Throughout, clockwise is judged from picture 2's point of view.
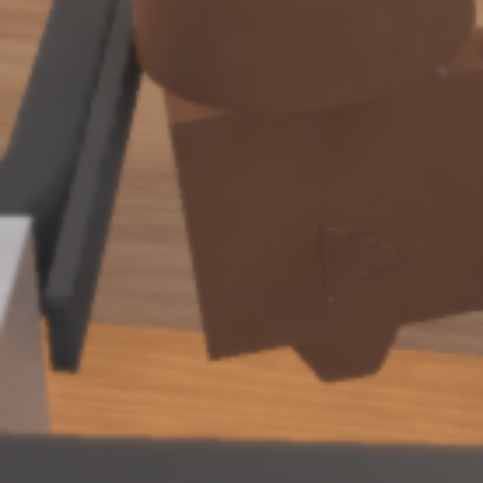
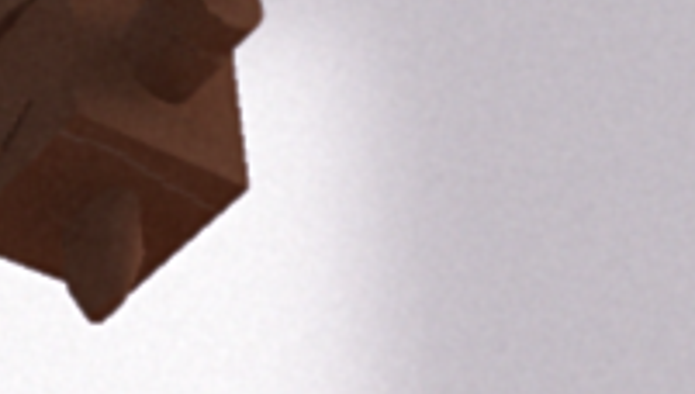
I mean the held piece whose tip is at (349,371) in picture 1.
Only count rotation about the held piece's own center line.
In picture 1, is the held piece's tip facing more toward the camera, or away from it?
Away
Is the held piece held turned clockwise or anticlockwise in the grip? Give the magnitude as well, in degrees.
Clockwise, 11 degrees
